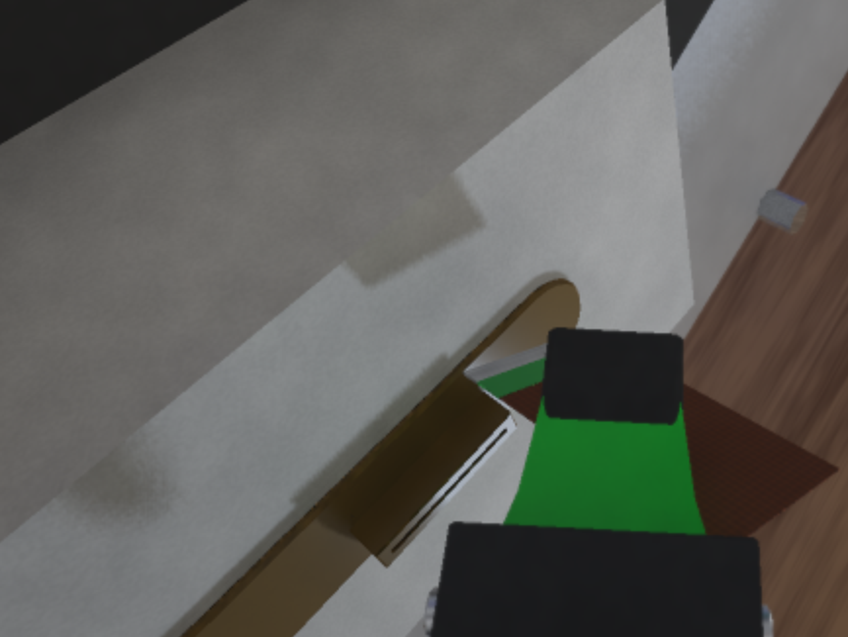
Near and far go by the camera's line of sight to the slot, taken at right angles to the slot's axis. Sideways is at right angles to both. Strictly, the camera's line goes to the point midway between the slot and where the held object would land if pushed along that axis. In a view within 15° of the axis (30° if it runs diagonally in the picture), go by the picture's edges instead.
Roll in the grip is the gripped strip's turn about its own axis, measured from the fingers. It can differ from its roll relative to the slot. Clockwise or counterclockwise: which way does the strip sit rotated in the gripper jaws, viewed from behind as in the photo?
Clockwise

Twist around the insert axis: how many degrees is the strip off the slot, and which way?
31°, clockwise

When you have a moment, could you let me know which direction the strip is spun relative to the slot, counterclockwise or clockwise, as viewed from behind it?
Clockwise

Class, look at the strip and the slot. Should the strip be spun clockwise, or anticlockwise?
anticlockwise

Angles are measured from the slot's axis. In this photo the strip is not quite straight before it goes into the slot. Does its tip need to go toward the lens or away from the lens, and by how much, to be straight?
Toward the lens, 13°

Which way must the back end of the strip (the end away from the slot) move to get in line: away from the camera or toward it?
Away from the camera

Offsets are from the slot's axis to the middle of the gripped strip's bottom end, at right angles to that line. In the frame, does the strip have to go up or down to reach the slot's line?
It has to go down in the frame.

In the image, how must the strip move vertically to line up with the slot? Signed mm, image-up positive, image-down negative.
-26.6 mm

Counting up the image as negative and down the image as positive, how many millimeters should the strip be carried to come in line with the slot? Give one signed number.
+26.6 mm
